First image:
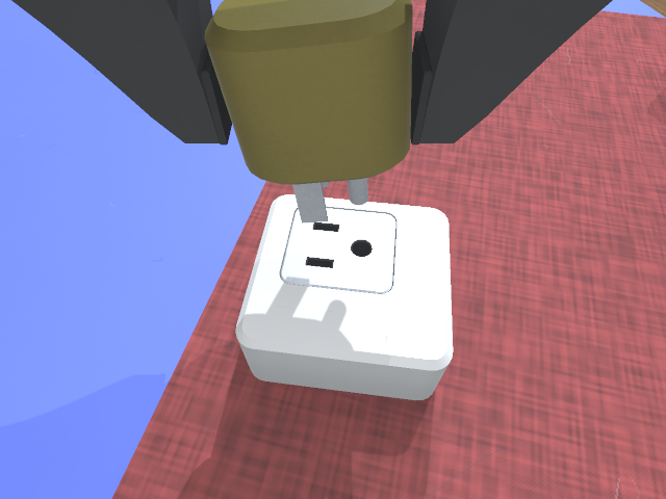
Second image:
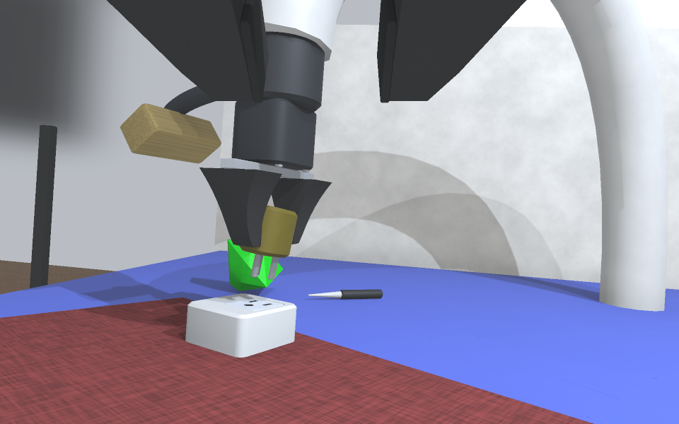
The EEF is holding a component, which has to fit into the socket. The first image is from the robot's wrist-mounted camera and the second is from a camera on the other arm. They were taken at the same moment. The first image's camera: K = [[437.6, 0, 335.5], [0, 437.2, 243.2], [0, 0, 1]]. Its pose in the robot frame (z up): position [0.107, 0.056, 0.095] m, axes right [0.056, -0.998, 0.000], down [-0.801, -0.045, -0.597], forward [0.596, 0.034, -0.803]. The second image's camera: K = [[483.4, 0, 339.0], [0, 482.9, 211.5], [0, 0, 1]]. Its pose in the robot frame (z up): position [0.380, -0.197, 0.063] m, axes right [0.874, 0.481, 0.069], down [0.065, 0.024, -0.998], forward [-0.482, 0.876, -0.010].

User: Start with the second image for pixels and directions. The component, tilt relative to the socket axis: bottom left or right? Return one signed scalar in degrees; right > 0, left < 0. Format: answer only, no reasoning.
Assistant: -8

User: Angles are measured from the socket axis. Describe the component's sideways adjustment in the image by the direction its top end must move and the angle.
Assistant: Left, 8°

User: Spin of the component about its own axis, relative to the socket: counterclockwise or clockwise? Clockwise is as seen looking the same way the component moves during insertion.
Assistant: Counterclockwise

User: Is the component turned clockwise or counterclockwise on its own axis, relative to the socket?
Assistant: Counterclockwise
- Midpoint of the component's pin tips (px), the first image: (336, 201)
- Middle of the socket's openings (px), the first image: (340, 245)
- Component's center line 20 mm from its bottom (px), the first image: (325, 134)
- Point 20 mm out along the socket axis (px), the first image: (341, 198)
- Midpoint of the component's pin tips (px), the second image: (258, 277)
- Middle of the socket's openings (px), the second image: (254, 303)
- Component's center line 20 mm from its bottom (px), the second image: (265, 247)
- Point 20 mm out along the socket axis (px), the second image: (257, 273)
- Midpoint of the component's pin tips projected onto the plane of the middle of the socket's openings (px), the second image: (257, 303)
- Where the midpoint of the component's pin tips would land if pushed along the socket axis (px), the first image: (336, 243)
